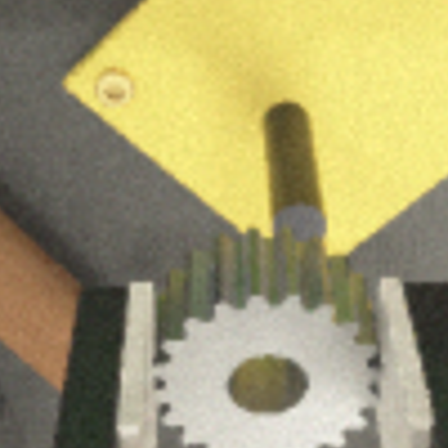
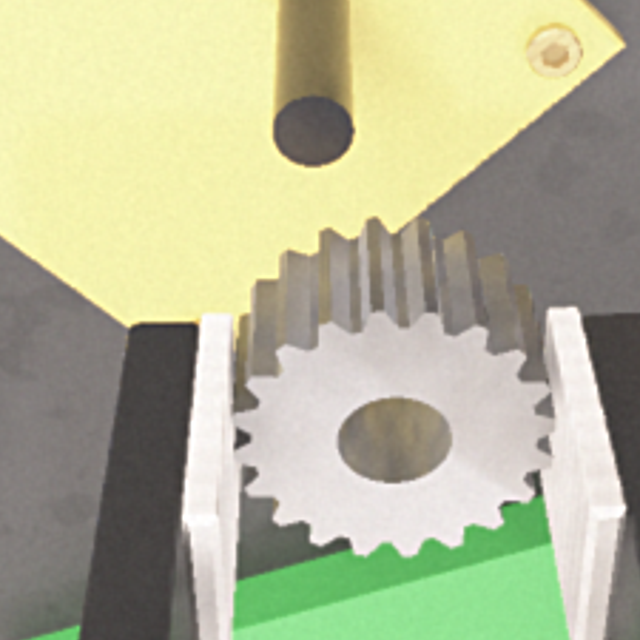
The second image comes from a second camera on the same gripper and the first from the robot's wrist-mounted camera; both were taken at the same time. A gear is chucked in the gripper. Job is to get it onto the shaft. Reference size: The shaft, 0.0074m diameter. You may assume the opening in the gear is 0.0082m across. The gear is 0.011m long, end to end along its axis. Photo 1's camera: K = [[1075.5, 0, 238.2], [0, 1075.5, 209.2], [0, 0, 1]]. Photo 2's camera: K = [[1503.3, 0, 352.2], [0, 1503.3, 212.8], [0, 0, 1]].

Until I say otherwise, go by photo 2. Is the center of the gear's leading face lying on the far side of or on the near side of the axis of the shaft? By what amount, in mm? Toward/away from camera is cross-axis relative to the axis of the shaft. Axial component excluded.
Far side, 5.1 mm
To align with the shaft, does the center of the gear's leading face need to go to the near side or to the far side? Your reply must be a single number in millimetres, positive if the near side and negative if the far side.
5.1
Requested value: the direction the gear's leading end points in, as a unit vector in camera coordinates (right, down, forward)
[-0.02, -0.56, 0.83]
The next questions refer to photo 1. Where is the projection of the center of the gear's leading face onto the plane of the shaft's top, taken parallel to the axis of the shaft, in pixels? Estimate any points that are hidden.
(255, 196)
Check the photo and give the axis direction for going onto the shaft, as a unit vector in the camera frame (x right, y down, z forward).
[-0.02, -0.56, 0.83]
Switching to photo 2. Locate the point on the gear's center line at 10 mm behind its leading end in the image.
(393, 428)
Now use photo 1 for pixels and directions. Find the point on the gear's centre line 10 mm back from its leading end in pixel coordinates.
(267, 376)
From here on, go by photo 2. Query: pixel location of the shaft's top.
(313, 132)
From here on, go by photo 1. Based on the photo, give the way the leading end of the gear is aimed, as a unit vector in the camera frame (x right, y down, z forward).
[-0.02, -0.56, 0.83]
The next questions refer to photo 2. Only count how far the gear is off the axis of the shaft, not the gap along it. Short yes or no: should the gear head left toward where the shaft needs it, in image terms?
Yes
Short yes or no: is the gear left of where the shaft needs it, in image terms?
No
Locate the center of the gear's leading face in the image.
(387, 340)
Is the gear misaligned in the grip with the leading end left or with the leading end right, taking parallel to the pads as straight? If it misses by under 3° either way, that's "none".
none
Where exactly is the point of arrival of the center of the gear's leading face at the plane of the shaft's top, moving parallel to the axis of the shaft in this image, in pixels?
(377, 179)
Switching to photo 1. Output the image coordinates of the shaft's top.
(299, 228)
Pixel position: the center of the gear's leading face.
(263, 313)
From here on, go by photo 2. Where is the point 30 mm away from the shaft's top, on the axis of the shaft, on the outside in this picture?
(313, 348)
